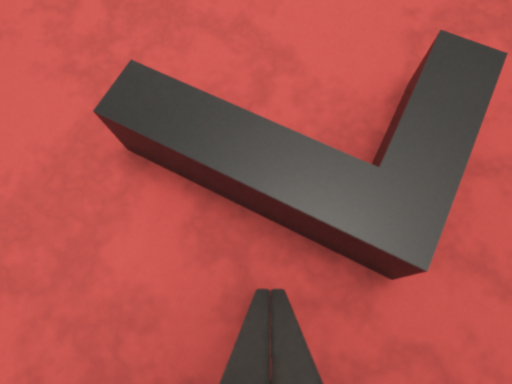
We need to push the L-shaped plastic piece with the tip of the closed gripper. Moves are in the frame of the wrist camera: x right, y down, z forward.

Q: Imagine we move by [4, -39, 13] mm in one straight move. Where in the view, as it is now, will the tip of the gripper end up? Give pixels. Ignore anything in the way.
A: [278, 181]

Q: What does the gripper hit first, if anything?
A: The L-shaped plastic piece
